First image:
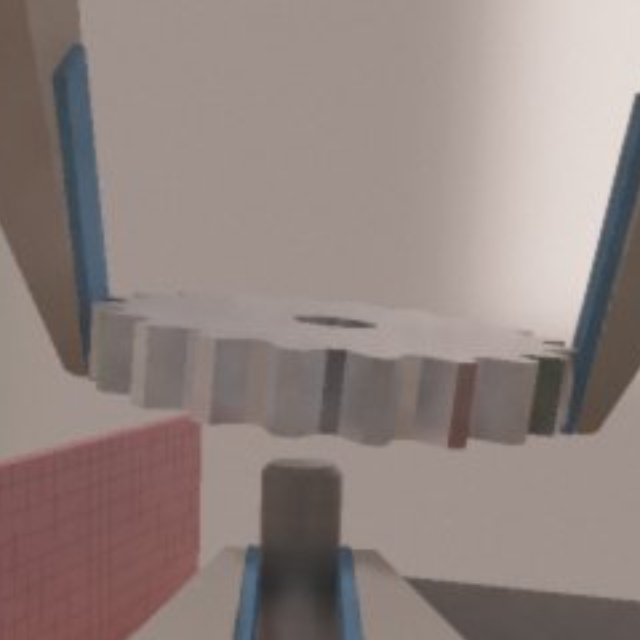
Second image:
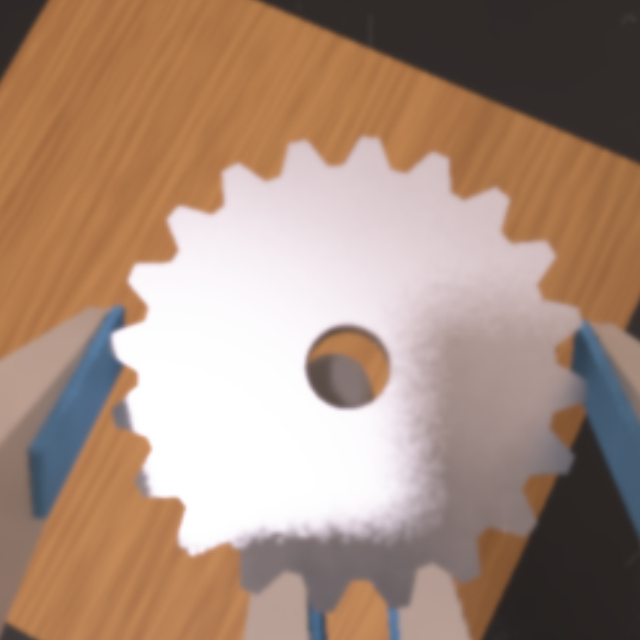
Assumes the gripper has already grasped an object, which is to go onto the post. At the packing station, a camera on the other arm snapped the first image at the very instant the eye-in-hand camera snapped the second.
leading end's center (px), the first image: (326, 393)
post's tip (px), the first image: (302, 462)
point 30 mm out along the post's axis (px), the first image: (310, 205)
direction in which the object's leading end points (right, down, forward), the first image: [-0.09, 0.95, 0.29]
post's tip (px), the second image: (332, 388)
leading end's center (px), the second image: (347, 373)
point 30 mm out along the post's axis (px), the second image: (308, 344)
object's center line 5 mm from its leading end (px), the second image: (347, 370)
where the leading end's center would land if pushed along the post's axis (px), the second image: (351, 384)
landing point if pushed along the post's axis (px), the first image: (323, 463)
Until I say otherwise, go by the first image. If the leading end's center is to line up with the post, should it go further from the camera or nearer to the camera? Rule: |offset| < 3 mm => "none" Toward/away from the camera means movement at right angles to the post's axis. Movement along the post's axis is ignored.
none
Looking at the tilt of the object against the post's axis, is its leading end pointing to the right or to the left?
left
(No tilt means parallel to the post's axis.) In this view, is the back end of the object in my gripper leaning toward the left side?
No
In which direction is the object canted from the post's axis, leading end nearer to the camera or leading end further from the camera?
further
